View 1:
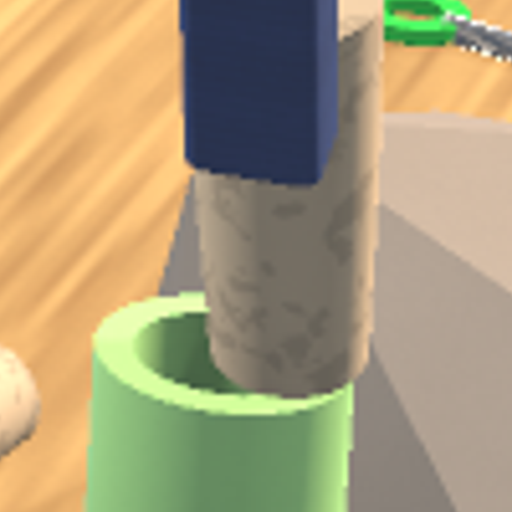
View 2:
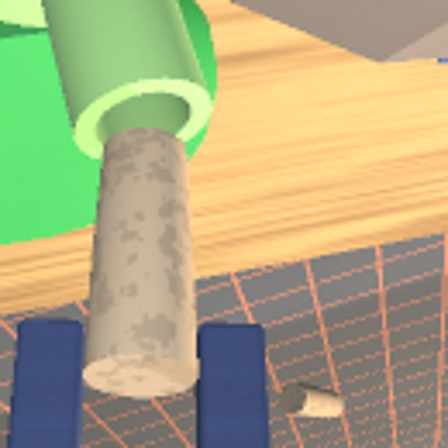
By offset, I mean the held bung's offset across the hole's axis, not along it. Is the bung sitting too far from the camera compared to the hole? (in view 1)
No
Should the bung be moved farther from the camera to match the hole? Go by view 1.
Yes
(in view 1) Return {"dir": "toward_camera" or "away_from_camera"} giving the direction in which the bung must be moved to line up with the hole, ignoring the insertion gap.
{"dir": "away_from_camera"}
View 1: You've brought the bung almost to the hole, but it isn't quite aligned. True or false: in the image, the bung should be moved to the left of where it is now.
True
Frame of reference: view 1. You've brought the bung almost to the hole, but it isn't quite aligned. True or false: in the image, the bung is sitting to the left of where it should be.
False
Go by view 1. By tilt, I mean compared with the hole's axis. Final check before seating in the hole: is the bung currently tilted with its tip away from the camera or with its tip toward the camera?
It is tilted with its tip 14° away from the camera.
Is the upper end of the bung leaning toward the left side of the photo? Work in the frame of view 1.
Yes
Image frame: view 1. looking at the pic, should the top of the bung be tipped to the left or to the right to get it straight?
right
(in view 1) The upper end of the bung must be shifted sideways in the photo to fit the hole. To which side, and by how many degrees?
Right, 4°
